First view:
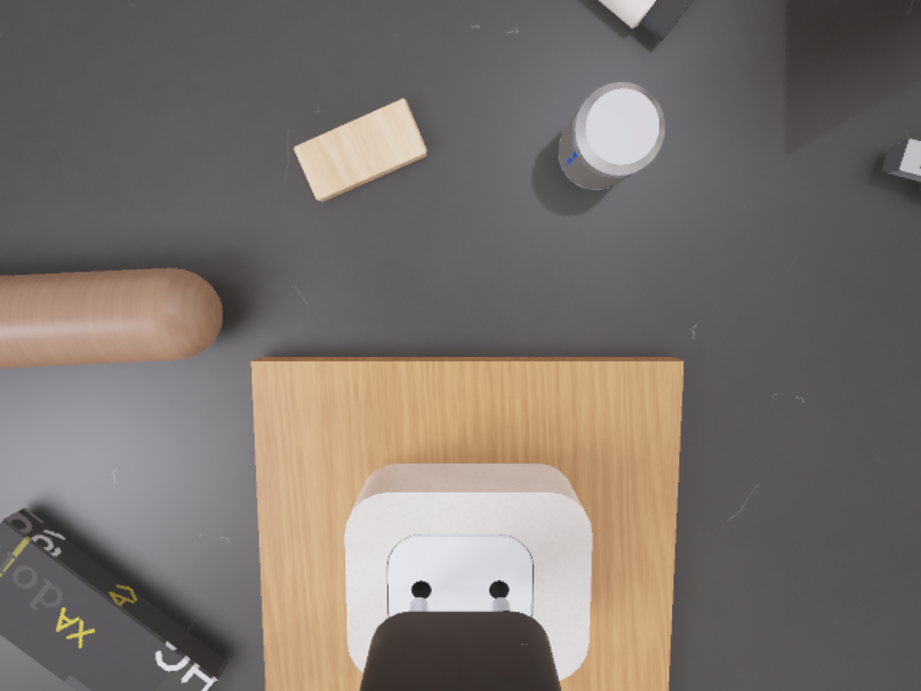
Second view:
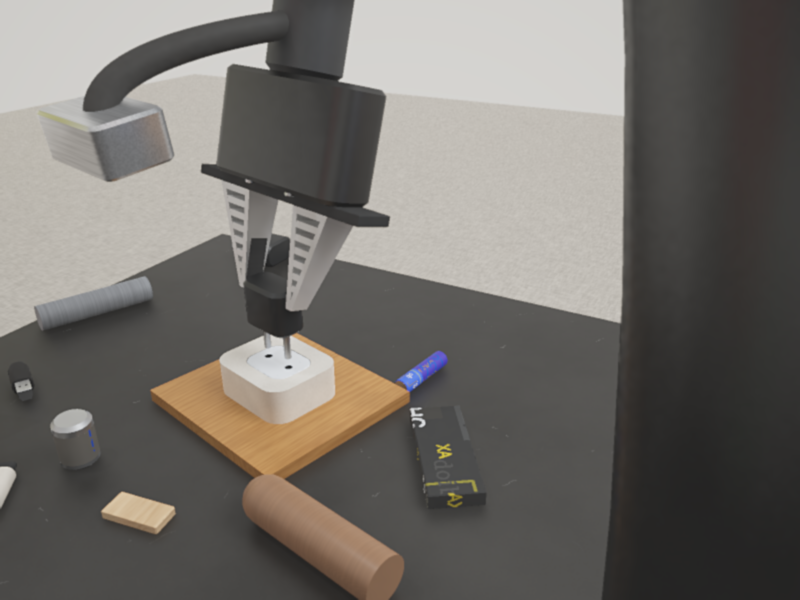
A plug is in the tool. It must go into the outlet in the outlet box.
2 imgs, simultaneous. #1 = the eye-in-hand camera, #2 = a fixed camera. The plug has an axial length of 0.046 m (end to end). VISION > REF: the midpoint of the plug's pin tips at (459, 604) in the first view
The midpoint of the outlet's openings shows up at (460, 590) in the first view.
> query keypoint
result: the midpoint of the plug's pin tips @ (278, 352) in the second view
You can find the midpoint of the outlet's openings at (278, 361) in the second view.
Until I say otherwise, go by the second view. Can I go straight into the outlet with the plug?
Yes. It's lined up and straight, so push it straight in.
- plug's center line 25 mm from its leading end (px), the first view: (460, 678)
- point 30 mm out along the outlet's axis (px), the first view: (460, 673)
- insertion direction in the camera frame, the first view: [0.00, -0.12, 0.99]
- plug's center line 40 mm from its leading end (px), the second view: (272, 291)
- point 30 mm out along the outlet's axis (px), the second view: (274, 316)
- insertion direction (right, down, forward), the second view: [0.01, 0.90, 0.44]
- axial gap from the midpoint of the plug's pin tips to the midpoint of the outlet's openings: 6.1 mm
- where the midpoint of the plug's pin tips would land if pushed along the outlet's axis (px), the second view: (278, 361)
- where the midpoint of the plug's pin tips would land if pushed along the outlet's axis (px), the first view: (459, 590)
